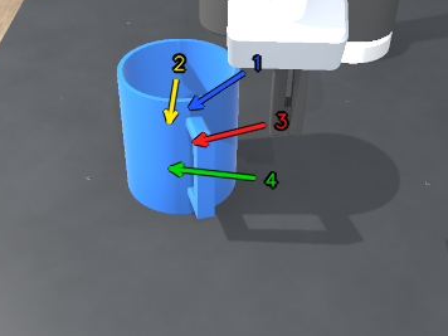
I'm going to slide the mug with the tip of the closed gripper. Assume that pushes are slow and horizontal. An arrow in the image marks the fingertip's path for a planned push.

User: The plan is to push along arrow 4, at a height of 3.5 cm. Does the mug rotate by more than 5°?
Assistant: Yes

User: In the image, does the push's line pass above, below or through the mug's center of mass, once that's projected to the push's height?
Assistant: Below it

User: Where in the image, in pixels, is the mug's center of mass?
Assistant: [182, 138]
